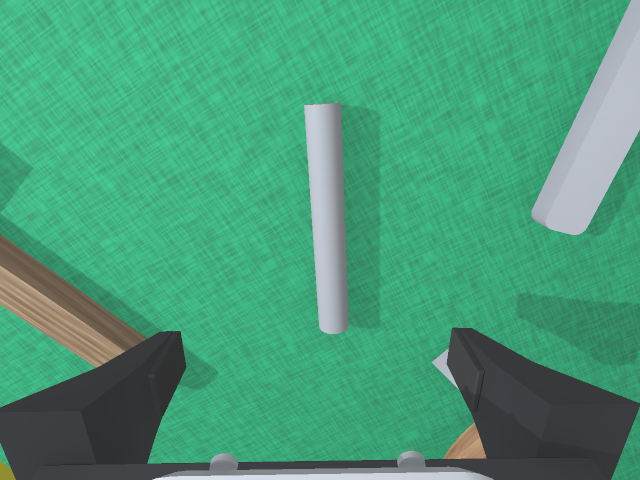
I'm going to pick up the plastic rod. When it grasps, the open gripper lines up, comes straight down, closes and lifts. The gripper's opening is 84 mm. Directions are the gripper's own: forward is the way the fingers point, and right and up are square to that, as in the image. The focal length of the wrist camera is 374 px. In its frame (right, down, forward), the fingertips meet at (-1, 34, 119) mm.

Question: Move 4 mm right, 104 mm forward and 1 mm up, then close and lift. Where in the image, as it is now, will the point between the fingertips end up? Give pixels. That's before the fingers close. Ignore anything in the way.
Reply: (322, 232)

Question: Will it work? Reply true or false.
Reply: true

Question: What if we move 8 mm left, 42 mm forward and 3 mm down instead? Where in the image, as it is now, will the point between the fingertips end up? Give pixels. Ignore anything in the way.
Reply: (296, 291)

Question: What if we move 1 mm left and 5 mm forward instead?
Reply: (313, 336)
